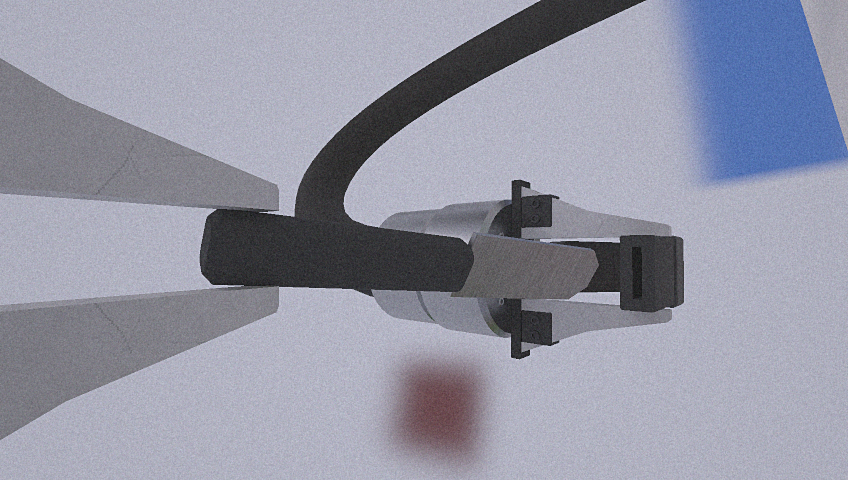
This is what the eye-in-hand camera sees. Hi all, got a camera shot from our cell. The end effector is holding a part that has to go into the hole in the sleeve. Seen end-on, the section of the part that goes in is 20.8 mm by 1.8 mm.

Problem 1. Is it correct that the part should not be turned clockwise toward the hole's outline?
Yes
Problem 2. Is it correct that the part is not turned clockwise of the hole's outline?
No
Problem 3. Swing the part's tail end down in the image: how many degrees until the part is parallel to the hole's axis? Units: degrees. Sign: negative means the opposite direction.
4
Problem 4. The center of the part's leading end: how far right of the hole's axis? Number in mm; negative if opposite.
-6.9
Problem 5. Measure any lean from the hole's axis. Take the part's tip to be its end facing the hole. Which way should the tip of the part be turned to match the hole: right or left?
Left
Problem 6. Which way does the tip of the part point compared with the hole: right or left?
Right
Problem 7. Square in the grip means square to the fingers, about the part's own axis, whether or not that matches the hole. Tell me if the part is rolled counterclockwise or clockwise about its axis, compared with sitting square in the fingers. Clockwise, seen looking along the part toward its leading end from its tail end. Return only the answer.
Clockwise
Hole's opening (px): (637, 273)
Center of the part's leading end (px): (591, 275)
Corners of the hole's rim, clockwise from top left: (632, 246), (641, 246), (642, 299), (632, 299)
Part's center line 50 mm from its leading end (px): (498, 268)
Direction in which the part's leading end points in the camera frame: [0.81, 0.09, 0.58]
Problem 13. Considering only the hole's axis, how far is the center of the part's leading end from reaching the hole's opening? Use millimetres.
Hard to tell from nearly end-on: probably 30 to 52 mm. A look from the side would settle it.
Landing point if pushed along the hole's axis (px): (620, 273)
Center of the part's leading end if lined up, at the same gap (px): (611, 275)
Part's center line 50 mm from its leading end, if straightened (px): (532, 280)
